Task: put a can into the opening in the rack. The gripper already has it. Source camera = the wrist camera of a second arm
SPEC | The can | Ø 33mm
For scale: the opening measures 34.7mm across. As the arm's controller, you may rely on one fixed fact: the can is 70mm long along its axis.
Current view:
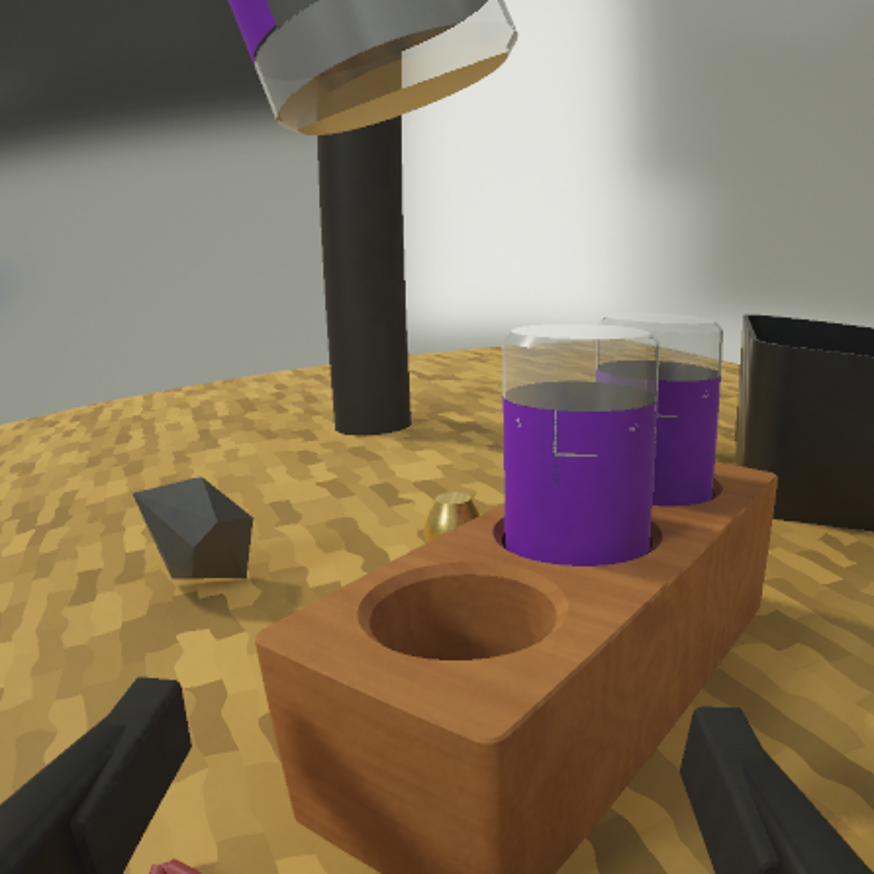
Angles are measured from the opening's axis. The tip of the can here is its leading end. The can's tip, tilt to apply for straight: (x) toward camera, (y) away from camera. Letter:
y
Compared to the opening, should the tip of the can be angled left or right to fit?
Left.
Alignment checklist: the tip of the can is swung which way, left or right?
right
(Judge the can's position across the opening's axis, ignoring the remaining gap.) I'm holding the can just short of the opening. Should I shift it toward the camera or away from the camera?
I should shift it away from the camera.
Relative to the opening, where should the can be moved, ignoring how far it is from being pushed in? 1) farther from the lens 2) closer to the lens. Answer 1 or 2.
1
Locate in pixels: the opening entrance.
(462, 604)
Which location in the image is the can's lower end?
(402, 90)
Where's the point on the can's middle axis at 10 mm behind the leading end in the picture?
(377, 27)
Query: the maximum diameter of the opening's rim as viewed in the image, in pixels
188 px
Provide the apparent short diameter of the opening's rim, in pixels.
88 px
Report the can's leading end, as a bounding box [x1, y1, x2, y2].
[296, 43, 508, 135]
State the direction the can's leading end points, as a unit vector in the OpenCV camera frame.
[0.34, 0.84, 0.41]
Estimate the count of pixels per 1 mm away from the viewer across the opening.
2.5
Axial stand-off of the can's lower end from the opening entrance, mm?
84.9 mm
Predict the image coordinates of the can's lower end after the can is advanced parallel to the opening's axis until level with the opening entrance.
(431, 663)
